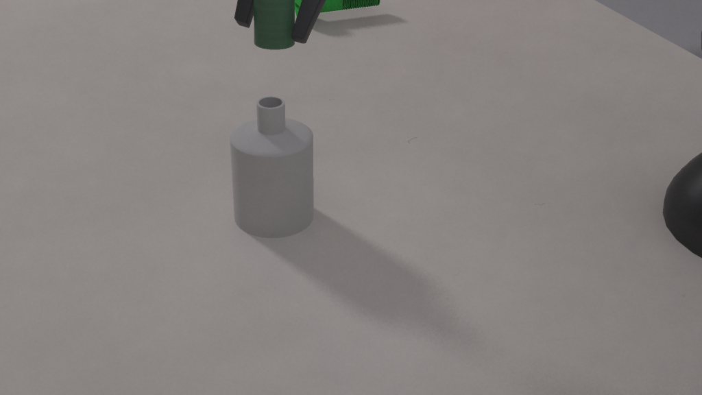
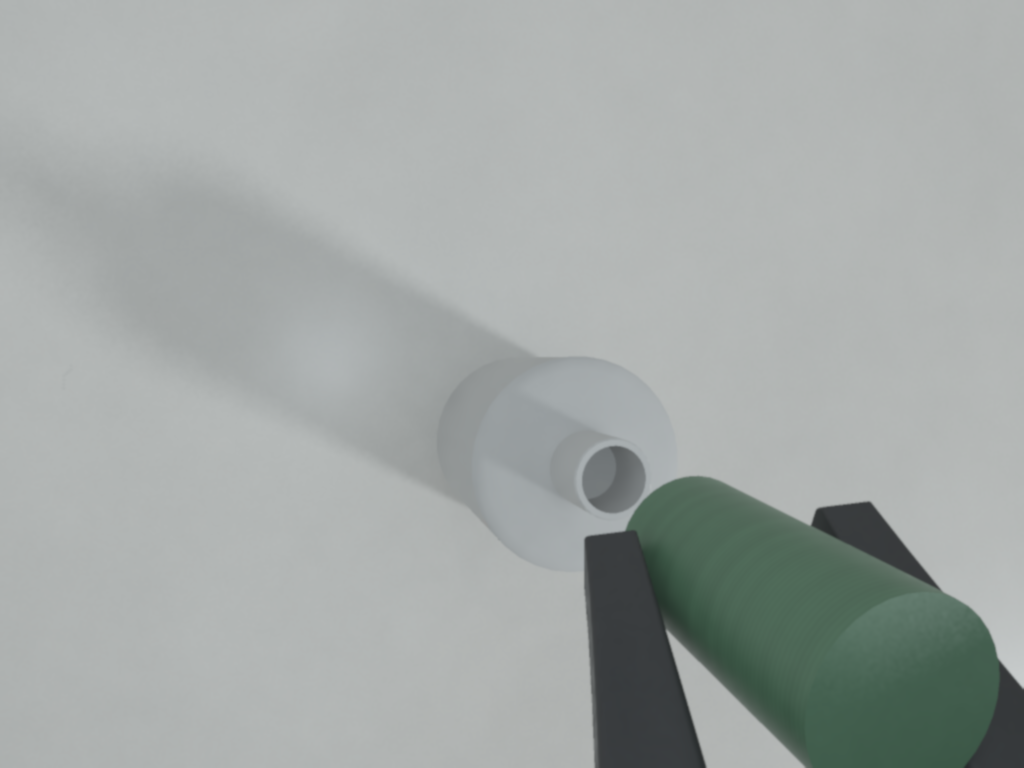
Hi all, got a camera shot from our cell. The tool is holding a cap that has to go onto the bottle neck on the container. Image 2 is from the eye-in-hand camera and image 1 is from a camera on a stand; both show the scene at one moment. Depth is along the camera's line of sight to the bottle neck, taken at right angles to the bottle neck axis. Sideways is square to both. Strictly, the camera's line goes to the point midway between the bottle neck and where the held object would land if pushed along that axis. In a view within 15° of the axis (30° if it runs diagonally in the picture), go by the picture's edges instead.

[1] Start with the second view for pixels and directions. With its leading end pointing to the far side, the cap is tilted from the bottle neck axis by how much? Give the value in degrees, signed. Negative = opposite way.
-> -4
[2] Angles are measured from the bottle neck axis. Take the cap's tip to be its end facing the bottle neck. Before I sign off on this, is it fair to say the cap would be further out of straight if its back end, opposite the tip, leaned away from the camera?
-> Yes
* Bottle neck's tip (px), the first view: [270, 102]
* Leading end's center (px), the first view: [274, 43]
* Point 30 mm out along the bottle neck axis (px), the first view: [268, 33]
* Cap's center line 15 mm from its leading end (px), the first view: [274, 6]
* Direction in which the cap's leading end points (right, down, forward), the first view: [-0.03, 0.90, 0.43]
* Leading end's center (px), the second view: [687, 546]
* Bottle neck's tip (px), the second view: [614, 479]
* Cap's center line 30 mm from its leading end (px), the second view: [889, 691]
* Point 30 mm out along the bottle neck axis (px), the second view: [721, 524]
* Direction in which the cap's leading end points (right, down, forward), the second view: [-0.26, -0.14, 0.96]
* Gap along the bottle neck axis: 24.3 mm
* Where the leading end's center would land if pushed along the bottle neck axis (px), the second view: [608, 505]
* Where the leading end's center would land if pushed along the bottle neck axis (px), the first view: [275, 99]
